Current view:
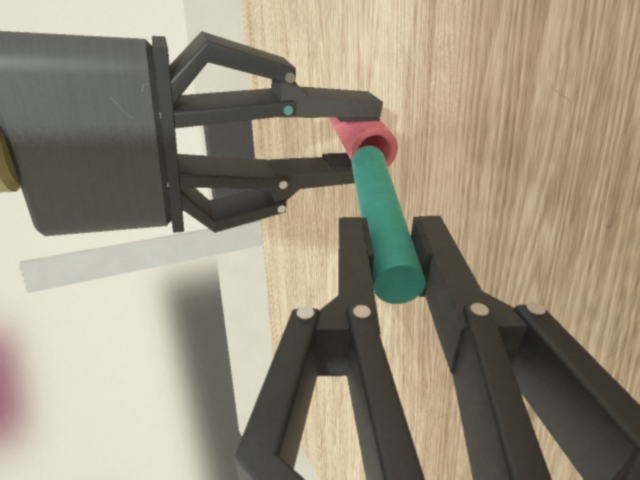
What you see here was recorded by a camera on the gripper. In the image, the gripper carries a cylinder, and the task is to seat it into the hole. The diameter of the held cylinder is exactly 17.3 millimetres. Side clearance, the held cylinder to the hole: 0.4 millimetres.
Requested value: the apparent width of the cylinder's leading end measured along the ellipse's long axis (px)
33 px

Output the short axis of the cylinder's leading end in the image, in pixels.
30 px

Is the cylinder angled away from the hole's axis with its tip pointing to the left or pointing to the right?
Right

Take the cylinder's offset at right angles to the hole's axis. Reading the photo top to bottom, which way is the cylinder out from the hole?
Toward the bottom

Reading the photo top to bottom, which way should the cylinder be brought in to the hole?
Toward the top

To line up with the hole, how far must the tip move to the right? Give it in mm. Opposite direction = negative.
+4.4

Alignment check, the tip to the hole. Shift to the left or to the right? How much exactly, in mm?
Right, 4.4 mm

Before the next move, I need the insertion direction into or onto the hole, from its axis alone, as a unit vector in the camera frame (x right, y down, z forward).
[-0.16, -0.57, 0.81]

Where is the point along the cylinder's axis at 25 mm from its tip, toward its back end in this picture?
[373, 183]

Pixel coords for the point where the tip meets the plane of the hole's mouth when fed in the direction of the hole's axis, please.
[366, 158]

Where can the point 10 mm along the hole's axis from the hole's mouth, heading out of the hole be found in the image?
[379, 159]

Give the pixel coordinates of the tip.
[367, 161]

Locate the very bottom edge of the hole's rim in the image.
[373, 167]

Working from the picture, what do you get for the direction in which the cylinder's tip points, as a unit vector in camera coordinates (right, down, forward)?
[-0.01, -0.58, 0.82]

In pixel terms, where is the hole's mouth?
[374, 151]

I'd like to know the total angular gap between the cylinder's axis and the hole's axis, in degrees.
9°
